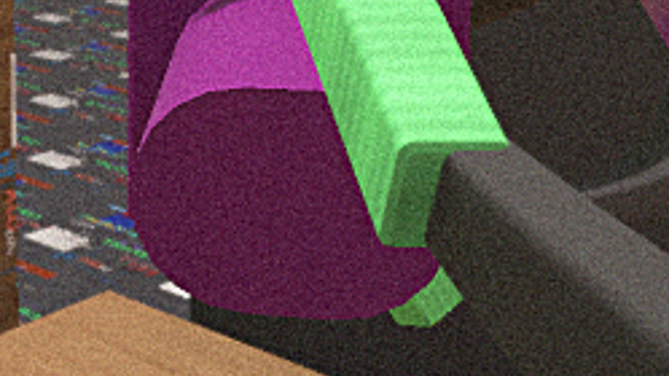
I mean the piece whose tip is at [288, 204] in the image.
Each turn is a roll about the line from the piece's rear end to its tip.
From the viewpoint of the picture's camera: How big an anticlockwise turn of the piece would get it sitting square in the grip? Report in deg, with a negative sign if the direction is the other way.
30

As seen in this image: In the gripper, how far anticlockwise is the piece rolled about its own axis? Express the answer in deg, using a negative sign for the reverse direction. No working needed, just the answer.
-30

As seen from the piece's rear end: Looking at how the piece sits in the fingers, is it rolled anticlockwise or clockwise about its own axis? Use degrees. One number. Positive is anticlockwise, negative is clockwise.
30
